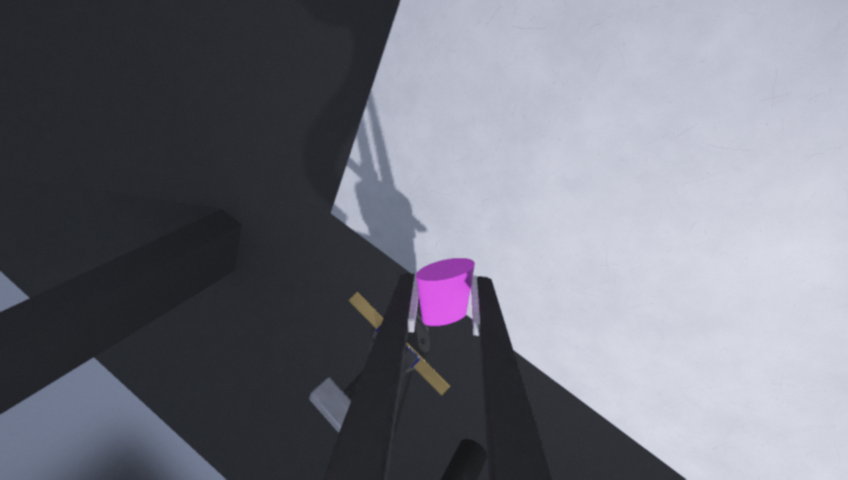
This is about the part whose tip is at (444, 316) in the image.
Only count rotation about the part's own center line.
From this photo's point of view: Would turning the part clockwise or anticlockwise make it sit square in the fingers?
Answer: Clockwise
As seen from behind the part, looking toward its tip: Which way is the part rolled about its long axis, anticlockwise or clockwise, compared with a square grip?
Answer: Anticlockwise
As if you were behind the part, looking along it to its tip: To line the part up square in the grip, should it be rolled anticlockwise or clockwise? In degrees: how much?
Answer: Clockwise, 16°
